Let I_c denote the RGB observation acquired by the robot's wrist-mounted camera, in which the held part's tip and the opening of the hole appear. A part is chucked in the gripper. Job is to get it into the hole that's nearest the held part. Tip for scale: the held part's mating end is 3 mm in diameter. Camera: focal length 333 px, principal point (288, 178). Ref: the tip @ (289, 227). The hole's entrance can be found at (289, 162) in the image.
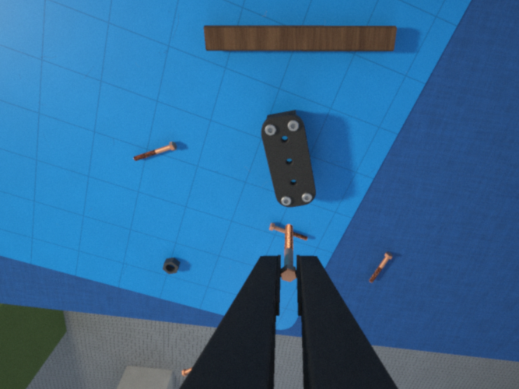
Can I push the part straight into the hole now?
Yes. It's lined up and straight, so slide it straight in.

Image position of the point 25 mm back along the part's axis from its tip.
(288, 275)

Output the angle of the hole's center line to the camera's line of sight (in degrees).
22.9°

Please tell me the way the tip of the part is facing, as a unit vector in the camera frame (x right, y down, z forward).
[0.01, -0.44, 0.90]

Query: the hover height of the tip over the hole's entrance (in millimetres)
61.1 mm

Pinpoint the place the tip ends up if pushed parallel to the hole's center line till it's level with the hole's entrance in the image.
(289, 162)
